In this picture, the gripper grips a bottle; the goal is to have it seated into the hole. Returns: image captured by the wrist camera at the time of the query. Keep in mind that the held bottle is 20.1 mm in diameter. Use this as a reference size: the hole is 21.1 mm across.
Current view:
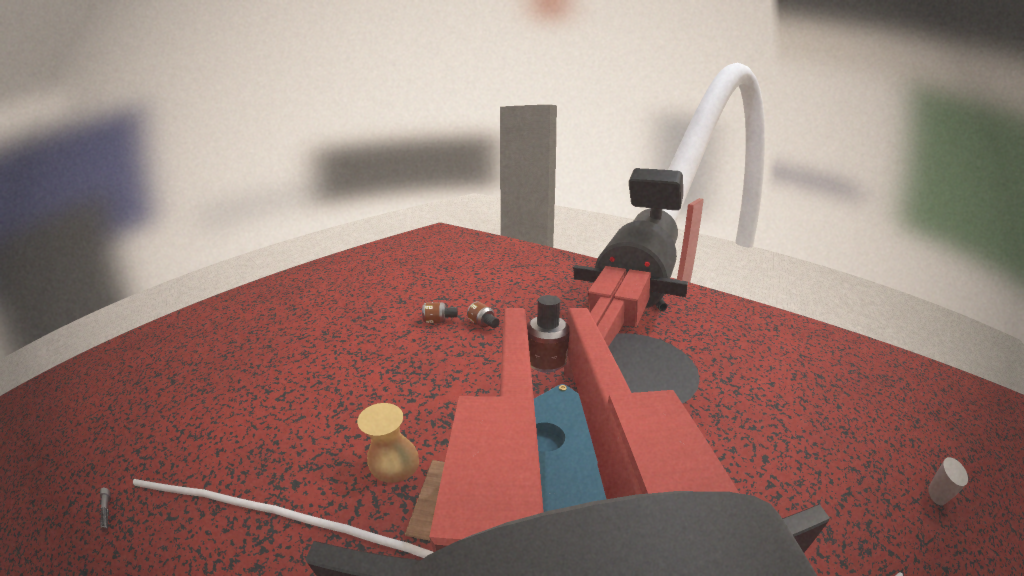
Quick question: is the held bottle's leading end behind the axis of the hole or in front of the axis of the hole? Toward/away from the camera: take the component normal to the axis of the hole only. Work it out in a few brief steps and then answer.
Lower end at [545, 362], hole at [545, 436]
Gap along the axis ≈ 39.1 mm
Pushed straight in, it lands at [542, 419]
Its miss has a component of 16.4 px away from the viewer
Scale that way ≈ 1.32 px/mm
Offset = 16.4 / 1.32 = 12.4 mm
Answer: behind
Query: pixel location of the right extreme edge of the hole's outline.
[565, 437]
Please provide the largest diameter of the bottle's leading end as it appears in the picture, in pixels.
33 px
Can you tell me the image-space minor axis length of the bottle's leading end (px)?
19 px
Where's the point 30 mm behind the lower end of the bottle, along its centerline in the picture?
[548, 307]
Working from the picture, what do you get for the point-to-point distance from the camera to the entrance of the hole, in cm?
19.6 cm
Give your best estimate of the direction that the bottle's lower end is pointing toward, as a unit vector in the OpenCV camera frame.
[0.00, 0.91, 0.41]
